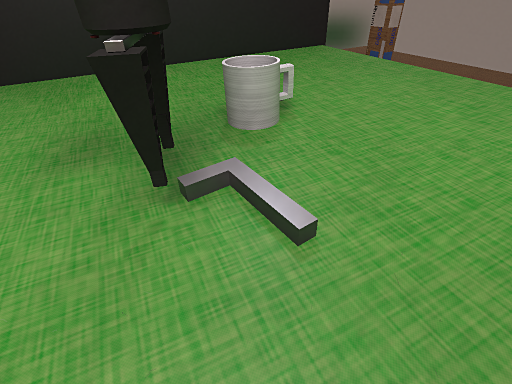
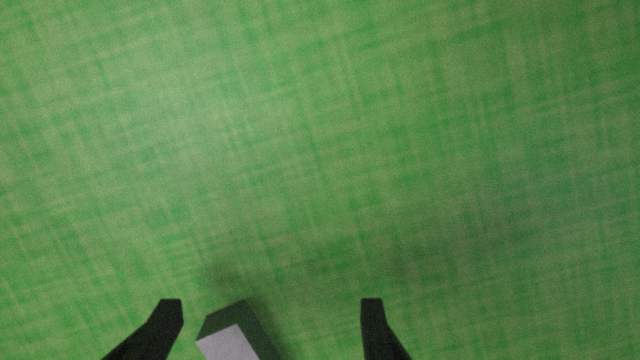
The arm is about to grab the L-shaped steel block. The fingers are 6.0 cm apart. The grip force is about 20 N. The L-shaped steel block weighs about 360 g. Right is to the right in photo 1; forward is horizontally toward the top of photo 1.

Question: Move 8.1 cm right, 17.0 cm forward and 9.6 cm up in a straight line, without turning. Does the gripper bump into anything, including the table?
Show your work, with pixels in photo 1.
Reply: Path of the gripper's tip: (165, 163) to (252, 19)
Height above the table: 2.4 cm to 12.0 cm
Nothing is in the way.
Answer: No
